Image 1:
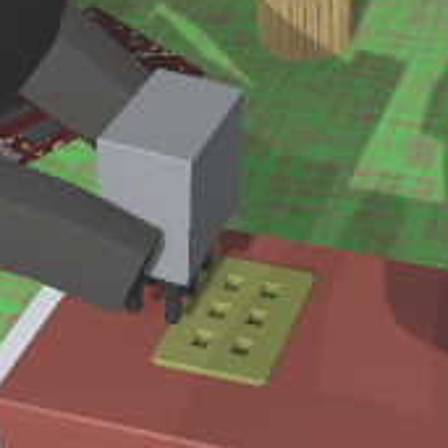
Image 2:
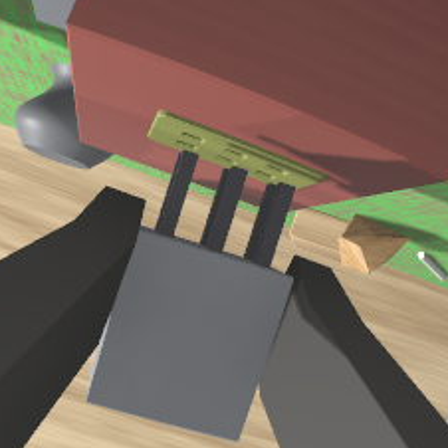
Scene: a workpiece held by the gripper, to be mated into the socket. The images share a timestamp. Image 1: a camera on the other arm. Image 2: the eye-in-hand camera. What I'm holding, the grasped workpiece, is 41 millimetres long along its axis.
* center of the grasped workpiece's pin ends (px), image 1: (170, 287)
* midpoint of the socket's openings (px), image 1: (236, 313)
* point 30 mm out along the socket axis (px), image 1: (226, 194)
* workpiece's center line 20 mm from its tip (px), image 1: (172, 207)
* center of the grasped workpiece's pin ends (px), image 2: (235, 169)
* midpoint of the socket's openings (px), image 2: (230, 157)
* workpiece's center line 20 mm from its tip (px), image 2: (197, 286)
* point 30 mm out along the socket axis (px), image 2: (176, 312)
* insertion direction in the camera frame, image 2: [0.33, -0.94, 0.00]
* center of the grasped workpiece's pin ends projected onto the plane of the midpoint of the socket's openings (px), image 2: (243, 144)
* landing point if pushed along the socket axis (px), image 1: (172, 303)

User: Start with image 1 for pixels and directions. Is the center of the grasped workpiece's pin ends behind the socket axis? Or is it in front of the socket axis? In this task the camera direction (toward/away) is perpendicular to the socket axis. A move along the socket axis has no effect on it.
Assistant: behind

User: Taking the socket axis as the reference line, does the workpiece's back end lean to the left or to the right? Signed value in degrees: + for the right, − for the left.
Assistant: 6

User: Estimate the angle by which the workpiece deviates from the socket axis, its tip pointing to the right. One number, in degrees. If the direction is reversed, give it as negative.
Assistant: -6

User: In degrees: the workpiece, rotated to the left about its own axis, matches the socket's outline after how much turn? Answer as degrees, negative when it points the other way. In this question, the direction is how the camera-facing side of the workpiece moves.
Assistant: 1

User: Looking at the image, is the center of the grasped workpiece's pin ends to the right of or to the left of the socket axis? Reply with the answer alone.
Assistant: left

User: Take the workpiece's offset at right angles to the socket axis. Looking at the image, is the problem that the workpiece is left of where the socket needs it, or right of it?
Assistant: It's left of it.
